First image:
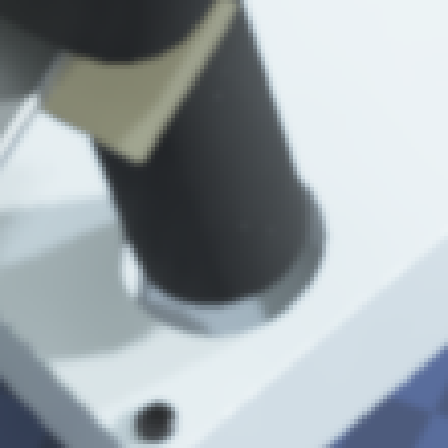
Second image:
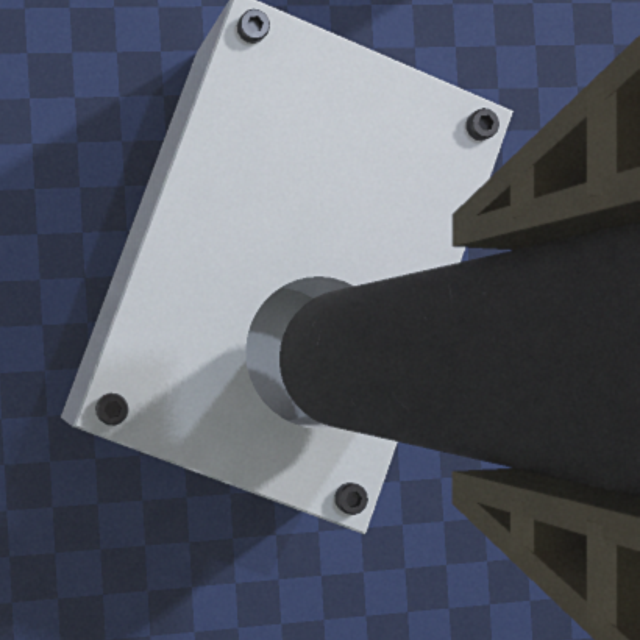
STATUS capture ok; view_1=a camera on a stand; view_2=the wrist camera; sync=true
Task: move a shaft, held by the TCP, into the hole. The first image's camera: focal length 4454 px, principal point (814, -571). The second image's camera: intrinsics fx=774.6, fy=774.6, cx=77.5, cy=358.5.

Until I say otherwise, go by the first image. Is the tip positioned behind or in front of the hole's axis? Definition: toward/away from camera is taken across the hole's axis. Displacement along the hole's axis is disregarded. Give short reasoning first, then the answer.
The first image: tip at (220, 225), hole at (223, 243)
The second image: tip at (347, 359), hole at (319, 352)
Let g be the gap along the axis, d the offset away from the first image's camera, and s the offset to the right in the first image
s ≈ 0.1 mm
In the first image it looks 2.5 mm out along the axis: 0.49 g + 0.87 d = 2.5
In the second image it looks 4.7 mm out along the axis: 0.39 g - 0.59 d + 0.7 s = 4.7
Solving: g = 8.8 mm, d = -2.1 mm
Answer: in front
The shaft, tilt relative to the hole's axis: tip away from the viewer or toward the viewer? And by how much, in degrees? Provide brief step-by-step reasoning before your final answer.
If it were straight, the shaft would be seen about 30° from end-on
It's seen about 31° from end-on
Its rear end leans 31 - 30 = 1° away from the viewer, so its tip points toward the viewer
Answer: 1 degree toward
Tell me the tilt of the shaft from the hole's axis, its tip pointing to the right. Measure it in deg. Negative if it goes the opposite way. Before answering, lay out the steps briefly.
Tip at (220, 225)
30 mm back along its center line: (181, 115)
If it were straight, that would be at (191, 115)
The difference has a component of 8.9 px to the left
At about 7.66 px/mm, that's 8.9 / 7.66 = 1.2 mm
Its rear end leans asin(1.2 / 30) = 2° that way, so its tip points to the right
Answer: 2
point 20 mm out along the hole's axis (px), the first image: (205, 172)
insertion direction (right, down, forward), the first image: [0.02, 0.63, 0.78]
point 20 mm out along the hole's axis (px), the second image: (369, 349)
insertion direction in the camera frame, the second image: [-0.10, 0.02, 0.99]
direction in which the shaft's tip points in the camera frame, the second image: [-0.06, 0.00, 1.00]
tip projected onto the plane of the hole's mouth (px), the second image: (327, 359)
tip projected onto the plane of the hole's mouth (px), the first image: (228, 255)
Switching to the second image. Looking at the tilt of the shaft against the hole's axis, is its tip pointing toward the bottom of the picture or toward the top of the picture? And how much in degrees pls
1 degree up
